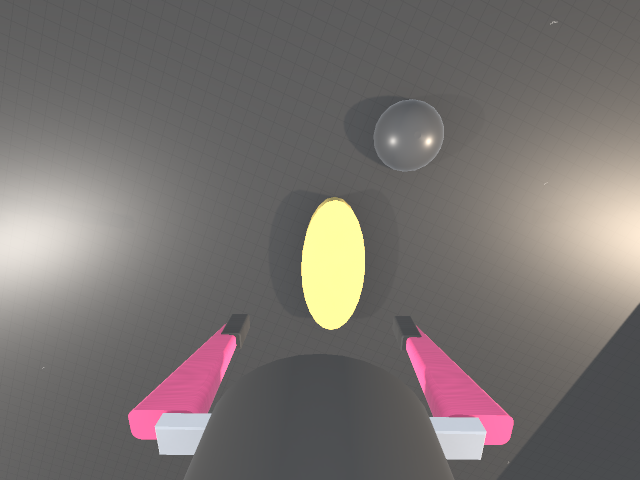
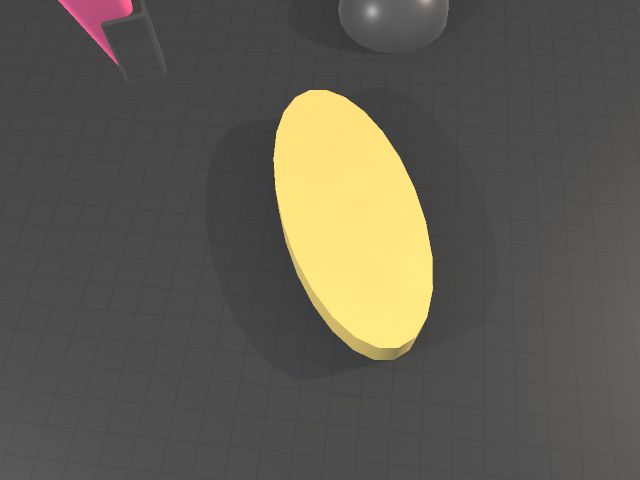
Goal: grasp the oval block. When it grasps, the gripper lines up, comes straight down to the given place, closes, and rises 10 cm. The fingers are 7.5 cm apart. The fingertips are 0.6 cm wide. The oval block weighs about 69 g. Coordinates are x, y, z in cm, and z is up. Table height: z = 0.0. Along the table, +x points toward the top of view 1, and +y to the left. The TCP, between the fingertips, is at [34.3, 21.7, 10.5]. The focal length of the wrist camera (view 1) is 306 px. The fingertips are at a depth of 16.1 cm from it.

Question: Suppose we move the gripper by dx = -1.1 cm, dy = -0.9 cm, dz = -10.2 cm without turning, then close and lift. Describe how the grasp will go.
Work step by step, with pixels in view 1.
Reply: Open fingertips: [288, 269] and [376, 270]
Their height above the table: 0.3 cm
Way in: clear.
The fingers overlap it by 1.4 cm from their tips.
Width at the pads: 5.0 cm
Once gripped, the pads press on it head-on.
Weight: about 69 g
Center of mass: [332, 265], 0.6 cm horizontally from the middle of where it's gripped
The pads can hold that.
Answer: It's held firmly, and lifts cleanly.
